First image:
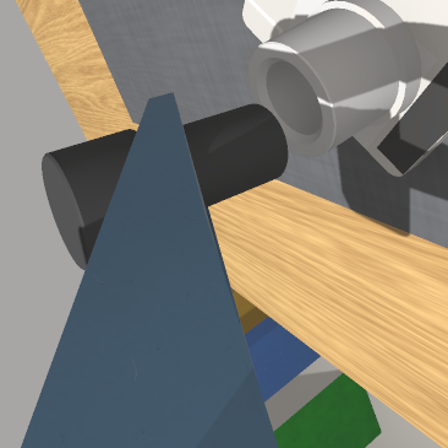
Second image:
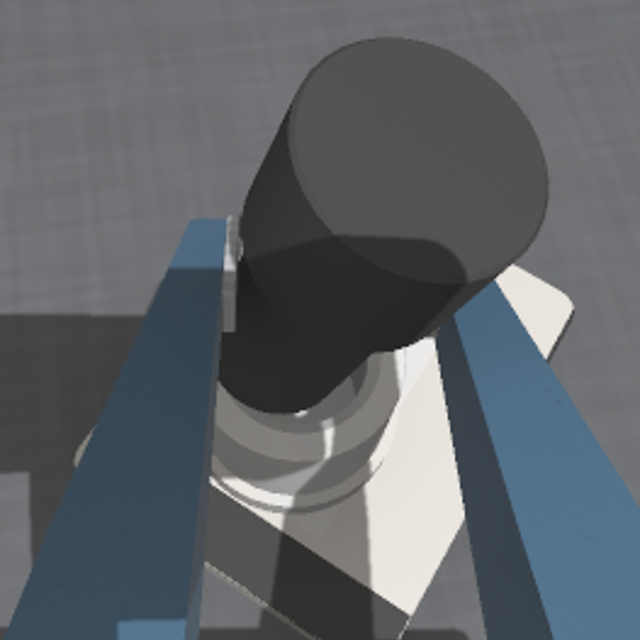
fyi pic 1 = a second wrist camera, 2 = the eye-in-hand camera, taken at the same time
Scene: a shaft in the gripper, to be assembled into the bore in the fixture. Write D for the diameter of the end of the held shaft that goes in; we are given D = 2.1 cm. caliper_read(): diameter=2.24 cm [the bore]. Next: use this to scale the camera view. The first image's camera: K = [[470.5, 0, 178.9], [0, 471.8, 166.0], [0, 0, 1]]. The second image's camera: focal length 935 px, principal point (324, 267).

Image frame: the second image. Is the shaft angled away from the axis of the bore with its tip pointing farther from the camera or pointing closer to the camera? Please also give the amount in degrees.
1° farther

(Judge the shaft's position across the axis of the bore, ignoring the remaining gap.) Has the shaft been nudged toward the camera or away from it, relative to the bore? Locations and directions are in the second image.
Toward it

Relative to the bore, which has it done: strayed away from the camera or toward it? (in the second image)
toward

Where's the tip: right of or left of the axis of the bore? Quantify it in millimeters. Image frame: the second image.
3.7 mm left

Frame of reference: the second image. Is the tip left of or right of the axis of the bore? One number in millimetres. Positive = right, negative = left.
-3.7

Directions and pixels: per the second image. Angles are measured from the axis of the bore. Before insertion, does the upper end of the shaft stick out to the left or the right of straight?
right

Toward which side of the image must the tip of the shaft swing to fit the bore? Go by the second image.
Right
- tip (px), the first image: (260, 142)
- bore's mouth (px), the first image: (287, 102)
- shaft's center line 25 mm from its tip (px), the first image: (180, 170)
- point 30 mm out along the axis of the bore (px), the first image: (199, 154)
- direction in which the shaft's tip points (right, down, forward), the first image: [0.85, -0.30, 0.44]
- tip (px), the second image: (276, 343)
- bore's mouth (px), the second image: (299, 353)
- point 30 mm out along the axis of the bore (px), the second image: (310, 270)
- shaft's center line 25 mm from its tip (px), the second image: (329, 276)
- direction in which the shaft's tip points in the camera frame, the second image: [-0.30, 0.40, 0.87]
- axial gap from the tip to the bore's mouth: 13.7 mm
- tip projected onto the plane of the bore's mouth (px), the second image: (274, 376)
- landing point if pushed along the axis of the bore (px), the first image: (299, 118)
